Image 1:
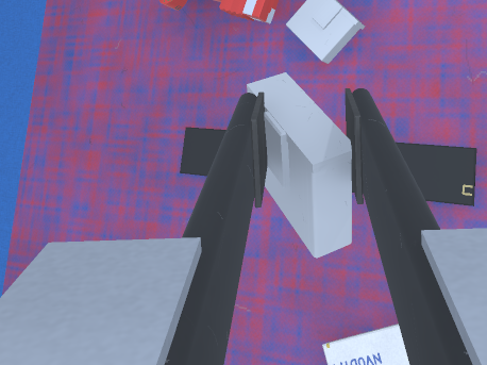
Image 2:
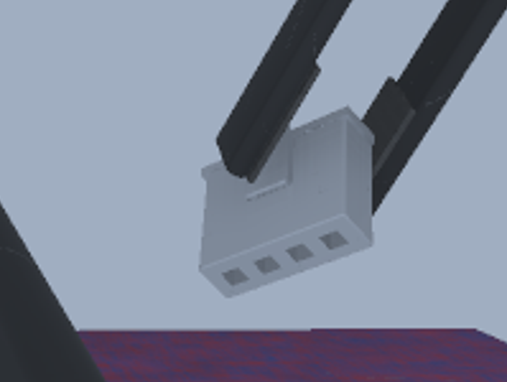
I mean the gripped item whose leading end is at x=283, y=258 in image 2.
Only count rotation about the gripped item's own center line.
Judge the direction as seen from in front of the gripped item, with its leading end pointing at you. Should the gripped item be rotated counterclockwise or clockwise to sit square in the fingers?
Counterclockwise
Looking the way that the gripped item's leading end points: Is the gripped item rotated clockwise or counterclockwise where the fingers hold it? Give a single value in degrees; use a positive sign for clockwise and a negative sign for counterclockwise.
-26
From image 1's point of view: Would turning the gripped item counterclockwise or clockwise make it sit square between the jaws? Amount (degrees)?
26° clockwise
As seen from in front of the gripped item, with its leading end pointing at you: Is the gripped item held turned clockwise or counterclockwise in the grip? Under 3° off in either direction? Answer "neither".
Clockwise
